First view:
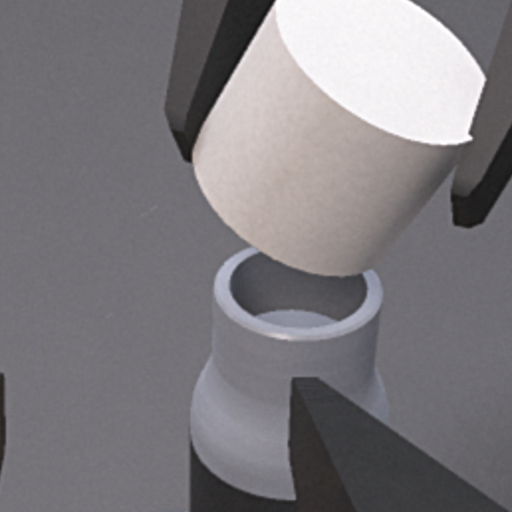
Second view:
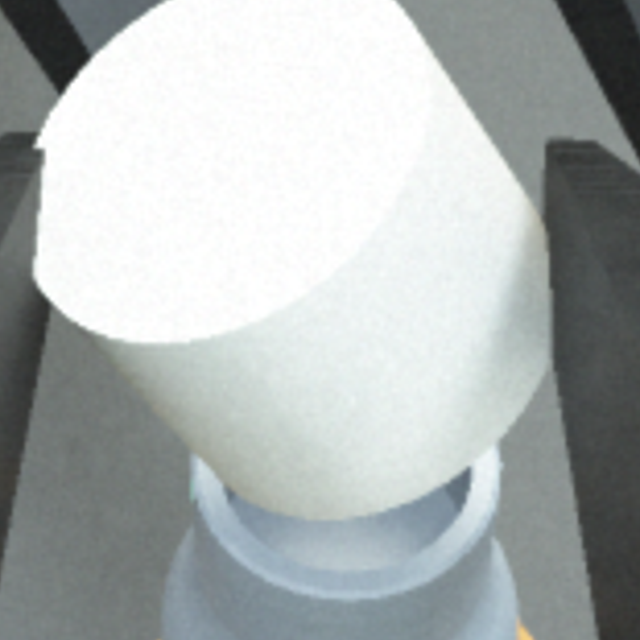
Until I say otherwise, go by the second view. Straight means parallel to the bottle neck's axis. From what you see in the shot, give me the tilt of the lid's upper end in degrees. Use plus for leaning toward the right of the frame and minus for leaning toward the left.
-25°

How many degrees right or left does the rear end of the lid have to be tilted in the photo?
25° right.

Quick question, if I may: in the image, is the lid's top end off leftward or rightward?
It is off 25° leftward.

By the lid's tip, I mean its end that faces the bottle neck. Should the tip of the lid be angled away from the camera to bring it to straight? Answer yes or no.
no

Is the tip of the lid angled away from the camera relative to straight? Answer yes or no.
yes

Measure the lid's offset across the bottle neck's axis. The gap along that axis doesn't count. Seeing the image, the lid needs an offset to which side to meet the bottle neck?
The left
